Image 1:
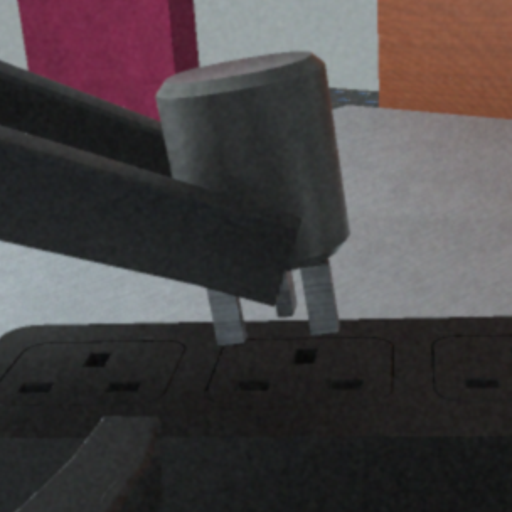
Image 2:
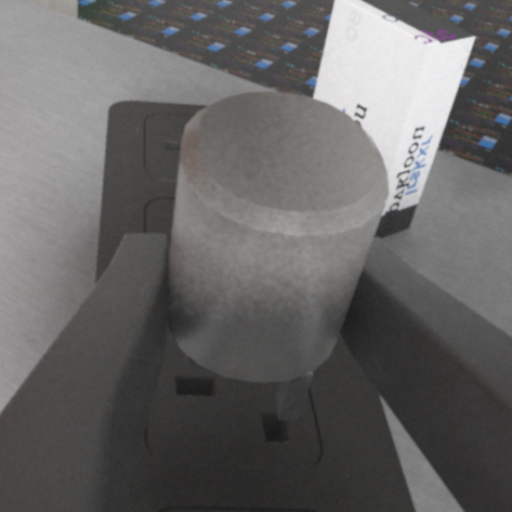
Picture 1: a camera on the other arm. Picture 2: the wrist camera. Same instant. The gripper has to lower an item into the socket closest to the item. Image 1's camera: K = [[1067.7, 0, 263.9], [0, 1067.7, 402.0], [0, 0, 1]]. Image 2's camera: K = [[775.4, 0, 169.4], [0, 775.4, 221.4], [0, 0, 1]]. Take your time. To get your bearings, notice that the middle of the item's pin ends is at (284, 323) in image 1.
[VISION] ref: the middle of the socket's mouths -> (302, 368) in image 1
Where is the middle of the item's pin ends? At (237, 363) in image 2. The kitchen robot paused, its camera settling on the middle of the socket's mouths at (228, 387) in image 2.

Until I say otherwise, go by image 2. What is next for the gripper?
Tilt the item's rear end 6 degrees further from the camera, pivoting on its lower end. Move the item 1 mm to the left and 4 mm further from the camera. Then guide it straight in.

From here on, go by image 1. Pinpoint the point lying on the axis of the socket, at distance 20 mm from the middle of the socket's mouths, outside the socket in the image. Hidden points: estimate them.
(298, 290)

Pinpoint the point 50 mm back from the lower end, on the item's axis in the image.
(246, 112)

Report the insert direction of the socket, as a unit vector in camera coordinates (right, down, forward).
[0.07, 0.90, 0.43]

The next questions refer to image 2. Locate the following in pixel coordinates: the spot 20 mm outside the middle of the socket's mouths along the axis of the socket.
(240, 325)

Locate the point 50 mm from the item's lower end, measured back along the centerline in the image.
(276, 191)

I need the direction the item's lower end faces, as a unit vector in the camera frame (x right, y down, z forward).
[-0.08, 0.73, 0.68]

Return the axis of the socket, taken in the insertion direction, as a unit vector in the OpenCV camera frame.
[-0.09, 0.80, 0.59]

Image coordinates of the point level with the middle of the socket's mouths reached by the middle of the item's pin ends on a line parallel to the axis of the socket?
(230, 399)

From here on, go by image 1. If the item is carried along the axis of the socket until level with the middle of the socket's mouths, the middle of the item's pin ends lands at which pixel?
(286, 368)
